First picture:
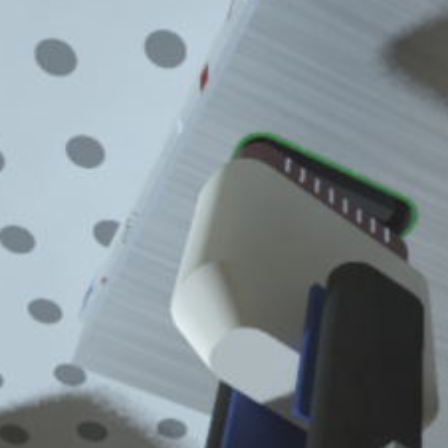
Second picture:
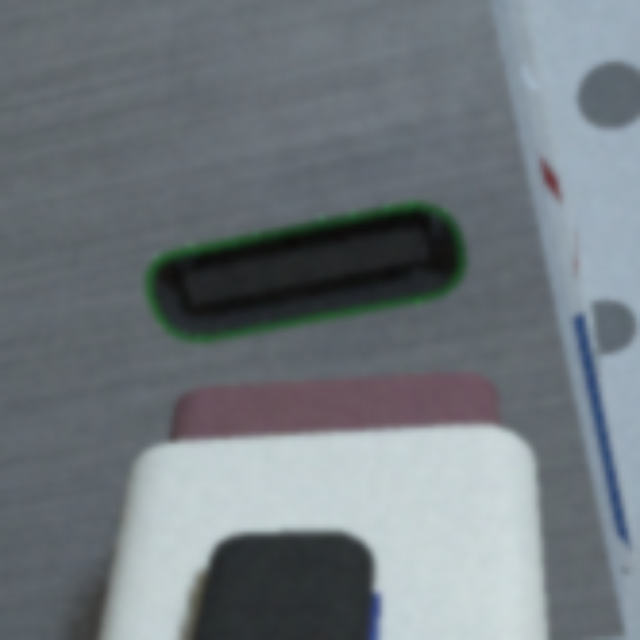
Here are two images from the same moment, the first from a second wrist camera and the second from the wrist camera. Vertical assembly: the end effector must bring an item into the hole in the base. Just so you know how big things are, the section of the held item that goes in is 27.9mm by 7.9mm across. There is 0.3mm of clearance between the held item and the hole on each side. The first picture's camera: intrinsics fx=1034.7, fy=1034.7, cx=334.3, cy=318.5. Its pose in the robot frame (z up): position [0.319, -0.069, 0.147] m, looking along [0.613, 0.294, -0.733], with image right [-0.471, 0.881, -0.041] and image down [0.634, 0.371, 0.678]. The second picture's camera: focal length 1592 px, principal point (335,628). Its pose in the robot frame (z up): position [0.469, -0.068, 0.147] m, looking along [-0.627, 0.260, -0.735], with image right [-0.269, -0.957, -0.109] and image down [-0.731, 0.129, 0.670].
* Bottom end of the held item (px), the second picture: (336,413)
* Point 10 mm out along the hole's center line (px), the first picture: (322,231)
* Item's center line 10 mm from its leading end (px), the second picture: (331,492)
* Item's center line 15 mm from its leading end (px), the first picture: (315,273)
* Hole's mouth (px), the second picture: (302,275)
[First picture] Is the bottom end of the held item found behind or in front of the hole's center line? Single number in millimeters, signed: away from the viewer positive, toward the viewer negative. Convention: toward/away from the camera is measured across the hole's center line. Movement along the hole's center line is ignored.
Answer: -6.7
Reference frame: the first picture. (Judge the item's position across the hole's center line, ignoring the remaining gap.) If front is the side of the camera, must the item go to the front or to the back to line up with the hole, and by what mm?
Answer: To the back, 6.7 mm.
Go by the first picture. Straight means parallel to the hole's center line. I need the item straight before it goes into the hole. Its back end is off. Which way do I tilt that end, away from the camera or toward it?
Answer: Away from the camera.
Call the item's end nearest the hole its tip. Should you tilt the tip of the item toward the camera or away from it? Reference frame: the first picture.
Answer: toward
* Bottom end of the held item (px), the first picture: (320,212)
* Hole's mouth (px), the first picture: (325,190)
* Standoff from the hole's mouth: 14.4 mm
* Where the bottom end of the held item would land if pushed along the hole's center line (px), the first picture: (325,152)
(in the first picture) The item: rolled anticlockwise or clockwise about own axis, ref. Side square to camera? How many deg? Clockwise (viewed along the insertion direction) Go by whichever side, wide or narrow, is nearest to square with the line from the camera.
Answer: Clockwise, 34.1 degrees
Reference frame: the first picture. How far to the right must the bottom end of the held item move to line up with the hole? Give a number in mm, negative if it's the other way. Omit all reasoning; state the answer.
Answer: 0.5
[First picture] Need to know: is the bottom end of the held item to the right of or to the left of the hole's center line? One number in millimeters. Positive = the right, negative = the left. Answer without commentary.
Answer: -0.5
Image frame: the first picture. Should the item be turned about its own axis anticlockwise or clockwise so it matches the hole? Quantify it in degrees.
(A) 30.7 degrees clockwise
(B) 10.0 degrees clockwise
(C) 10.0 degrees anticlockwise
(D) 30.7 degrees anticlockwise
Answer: C
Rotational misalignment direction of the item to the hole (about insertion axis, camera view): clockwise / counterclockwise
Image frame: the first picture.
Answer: clockwise
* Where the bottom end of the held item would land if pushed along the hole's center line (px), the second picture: (353,324)
